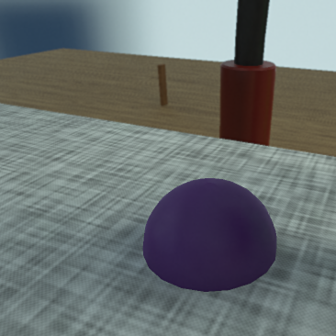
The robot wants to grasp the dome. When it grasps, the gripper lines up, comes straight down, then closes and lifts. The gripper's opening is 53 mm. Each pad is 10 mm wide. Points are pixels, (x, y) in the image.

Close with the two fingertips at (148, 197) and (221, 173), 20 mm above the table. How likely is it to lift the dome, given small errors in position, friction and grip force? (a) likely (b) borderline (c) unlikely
c
